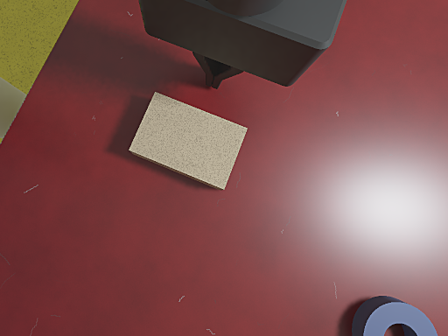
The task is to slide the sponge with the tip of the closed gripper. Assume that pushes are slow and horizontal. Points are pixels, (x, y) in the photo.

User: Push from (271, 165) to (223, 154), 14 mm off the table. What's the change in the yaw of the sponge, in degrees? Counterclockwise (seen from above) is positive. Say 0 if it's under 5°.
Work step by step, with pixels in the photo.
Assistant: In the photo, it goes mostly left.
The center of mass is at (188, 141).
The push's line passes through the center of mass.
Pushing left, through the center of mass, slides it with almost no turn.
Answer: 0
